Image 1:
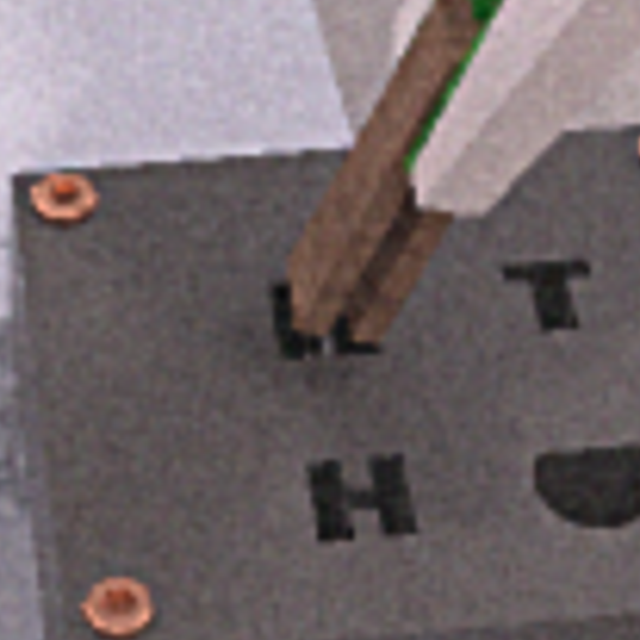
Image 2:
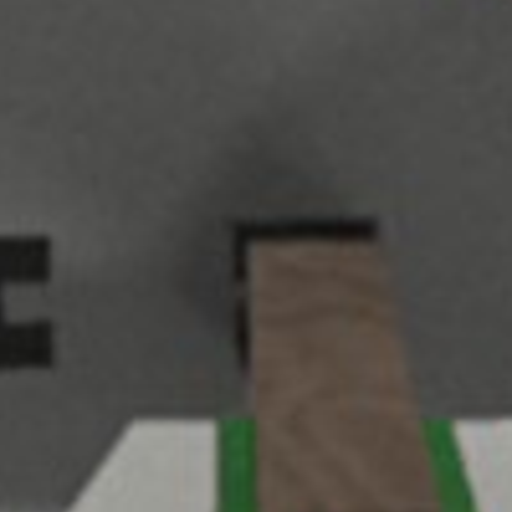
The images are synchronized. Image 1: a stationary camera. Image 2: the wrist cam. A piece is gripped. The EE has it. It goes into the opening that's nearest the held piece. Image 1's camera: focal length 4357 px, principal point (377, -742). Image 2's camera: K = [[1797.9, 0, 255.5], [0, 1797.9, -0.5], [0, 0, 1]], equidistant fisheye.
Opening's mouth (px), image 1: (325, 314)
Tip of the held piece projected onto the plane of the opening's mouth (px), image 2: (309, 301)
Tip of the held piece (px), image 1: (333, 301)

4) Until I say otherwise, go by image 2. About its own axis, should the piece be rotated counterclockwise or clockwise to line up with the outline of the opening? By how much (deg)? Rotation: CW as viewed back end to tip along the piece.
Counterclockwise, 2°

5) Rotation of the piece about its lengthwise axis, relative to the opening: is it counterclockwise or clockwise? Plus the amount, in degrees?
Clockwise, 2°
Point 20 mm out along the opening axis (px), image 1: (335, 184)

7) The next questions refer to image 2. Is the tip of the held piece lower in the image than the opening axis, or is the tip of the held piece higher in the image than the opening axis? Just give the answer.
Lower

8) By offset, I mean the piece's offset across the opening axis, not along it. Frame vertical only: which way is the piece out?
Toward the bottom
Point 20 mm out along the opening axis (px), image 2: (335, 304)
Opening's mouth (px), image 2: (308, 291)

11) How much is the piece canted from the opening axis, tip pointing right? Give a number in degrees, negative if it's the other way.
2

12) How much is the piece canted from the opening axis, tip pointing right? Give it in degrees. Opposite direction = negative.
2
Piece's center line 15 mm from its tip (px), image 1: (385, 212)
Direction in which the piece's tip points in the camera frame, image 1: [-0.37, 0.76, 0.53]
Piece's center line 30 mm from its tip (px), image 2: (333, 479)
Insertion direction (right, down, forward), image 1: [-0.06, 0.82, 0.57]

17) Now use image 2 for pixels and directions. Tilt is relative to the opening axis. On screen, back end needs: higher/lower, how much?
Higher, 18°

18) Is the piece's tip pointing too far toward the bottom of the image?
No
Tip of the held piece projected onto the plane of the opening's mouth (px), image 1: (332, 313)
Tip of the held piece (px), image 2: (311, 302)
